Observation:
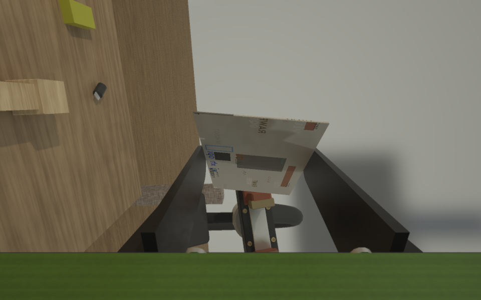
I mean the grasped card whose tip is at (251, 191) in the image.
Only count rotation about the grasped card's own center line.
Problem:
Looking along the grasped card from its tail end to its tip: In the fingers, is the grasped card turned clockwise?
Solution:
Yes

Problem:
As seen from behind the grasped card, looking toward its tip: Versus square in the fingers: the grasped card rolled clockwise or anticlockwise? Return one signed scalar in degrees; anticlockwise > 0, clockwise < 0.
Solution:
-5.7

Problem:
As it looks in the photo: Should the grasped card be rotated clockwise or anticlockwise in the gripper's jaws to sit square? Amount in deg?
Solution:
Anticlockwise, 5.7°

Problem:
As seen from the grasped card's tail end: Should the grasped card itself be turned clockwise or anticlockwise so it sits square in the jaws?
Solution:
Anticlockwise
